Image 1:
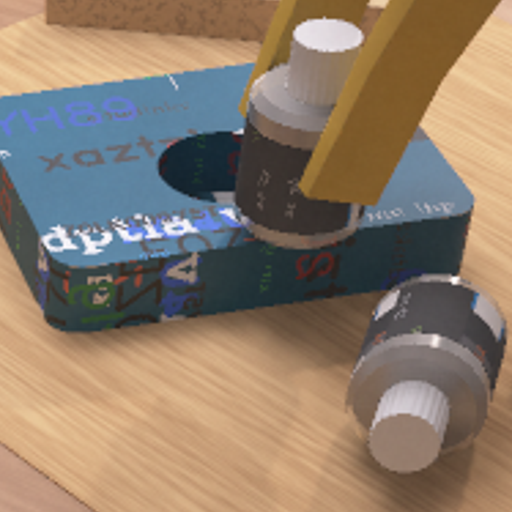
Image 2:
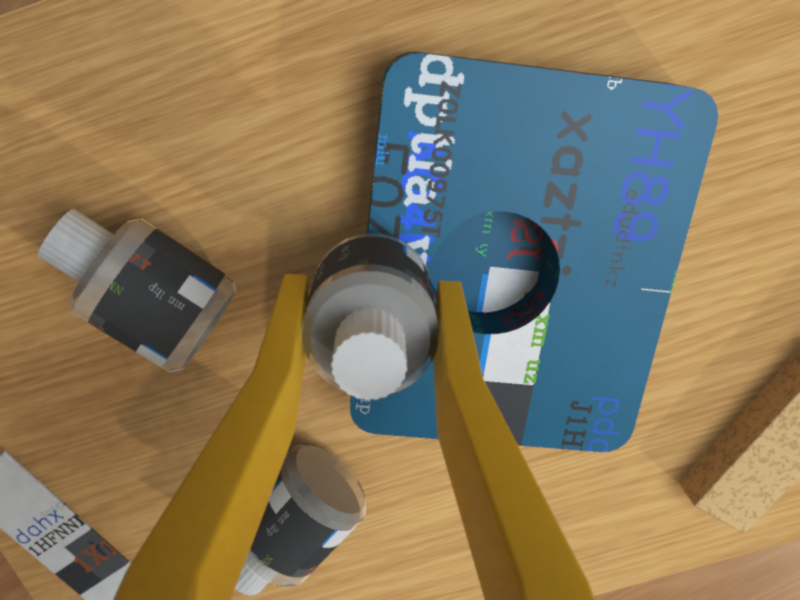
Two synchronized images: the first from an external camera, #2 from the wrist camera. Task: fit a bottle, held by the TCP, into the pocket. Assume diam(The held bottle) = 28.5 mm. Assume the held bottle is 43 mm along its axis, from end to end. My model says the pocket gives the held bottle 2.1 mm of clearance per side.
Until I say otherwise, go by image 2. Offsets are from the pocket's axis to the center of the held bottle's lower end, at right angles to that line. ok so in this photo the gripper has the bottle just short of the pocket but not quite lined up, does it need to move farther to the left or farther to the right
farther to the right
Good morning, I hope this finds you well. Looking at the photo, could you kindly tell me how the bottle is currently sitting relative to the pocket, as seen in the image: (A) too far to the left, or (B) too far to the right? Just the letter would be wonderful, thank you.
A
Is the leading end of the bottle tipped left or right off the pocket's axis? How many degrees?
1 deg right
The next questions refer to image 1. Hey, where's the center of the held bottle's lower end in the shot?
(296, 218)
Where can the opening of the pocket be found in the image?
(228, 167)
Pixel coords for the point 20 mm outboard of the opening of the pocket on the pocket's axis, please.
(238, 85)
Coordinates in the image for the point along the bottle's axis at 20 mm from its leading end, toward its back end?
(310, 136)
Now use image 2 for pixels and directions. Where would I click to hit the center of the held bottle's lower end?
(372, 286)
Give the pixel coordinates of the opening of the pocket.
(495, 275)
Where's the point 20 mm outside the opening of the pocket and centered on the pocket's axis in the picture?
(510, 304)
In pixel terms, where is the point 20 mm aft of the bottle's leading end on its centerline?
(371, 318)
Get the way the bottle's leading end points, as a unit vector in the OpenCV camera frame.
[-0.02, -0.37, 0.93]
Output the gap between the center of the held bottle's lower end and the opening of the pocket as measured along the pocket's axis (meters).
0.0032
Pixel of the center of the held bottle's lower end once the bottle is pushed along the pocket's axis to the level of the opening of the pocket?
(372, 282)
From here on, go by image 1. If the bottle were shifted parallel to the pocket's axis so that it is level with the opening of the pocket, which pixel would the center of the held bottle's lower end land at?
(294, 231)
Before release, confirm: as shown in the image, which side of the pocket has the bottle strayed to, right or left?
Right
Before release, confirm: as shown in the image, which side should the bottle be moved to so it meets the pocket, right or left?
Left
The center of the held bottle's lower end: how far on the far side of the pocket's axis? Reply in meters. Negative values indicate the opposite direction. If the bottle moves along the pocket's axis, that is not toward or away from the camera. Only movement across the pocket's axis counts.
-0.0260
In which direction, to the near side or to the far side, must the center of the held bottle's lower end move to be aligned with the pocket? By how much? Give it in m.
0.0260 m to the far side
